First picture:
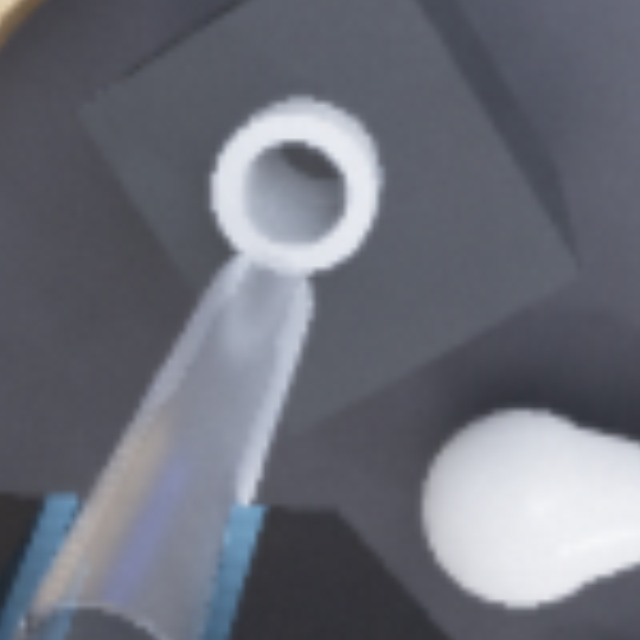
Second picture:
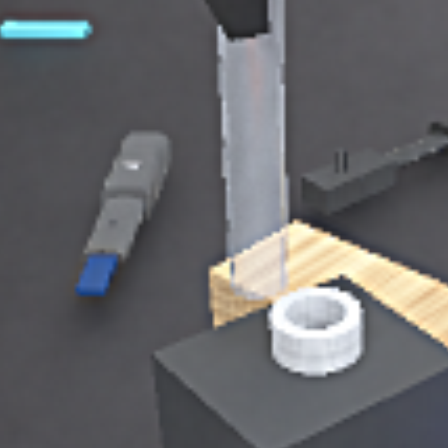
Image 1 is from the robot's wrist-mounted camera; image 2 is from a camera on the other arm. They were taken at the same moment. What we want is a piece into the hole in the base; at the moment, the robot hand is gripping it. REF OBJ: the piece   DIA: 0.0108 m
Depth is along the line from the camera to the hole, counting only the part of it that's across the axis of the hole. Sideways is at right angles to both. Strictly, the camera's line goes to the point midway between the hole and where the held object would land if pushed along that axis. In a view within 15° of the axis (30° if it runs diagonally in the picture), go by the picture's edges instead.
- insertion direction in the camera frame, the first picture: [0.02, -0.25, 0.97]
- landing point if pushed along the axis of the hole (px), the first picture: [267, 286]
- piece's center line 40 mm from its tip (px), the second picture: [252, 85]
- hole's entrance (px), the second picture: [315, 312]
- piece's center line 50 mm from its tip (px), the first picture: [167, 512]
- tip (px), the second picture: [259, 283]
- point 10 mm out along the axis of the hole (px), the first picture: [281, 220]
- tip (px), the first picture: [260, 302]
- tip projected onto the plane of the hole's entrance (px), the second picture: [260, 307]
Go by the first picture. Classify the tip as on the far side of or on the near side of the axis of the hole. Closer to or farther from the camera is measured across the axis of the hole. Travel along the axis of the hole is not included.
far side
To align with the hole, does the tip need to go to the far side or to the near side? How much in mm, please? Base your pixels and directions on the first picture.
near side, 10.6 mm
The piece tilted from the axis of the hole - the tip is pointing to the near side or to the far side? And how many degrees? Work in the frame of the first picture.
far side, 1°
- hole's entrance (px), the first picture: [293, 194]
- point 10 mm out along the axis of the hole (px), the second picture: [314, 266]
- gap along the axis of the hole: 5.2 mm
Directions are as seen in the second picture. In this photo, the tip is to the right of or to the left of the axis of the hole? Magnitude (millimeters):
left, 10.3 mm
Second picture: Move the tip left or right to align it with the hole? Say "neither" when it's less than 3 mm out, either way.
right
